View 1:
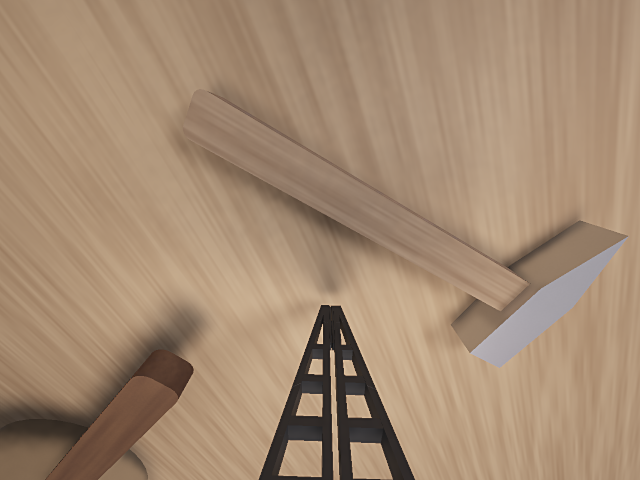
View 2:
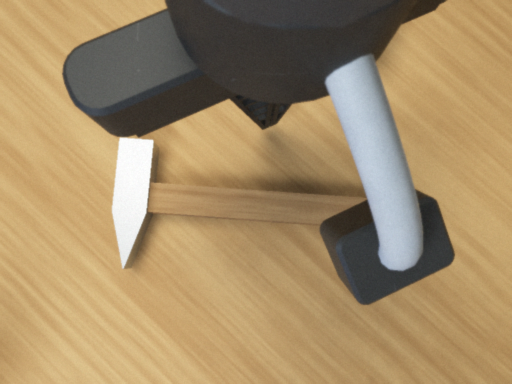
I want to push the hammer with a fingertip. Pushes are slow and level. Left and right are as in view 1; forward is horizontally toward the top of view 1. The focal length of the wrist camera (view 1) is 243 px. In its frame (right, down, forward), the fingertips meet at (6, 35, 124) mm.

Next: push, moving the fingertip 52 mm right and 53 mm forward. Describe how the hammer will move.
It slides, and turns clockwise by about 30° (seen from above).

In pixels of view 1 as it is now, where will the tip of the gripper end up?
(456, 207)

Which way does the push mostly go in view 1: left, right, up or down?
right

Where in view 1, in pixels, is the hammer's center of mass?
(502, 294)
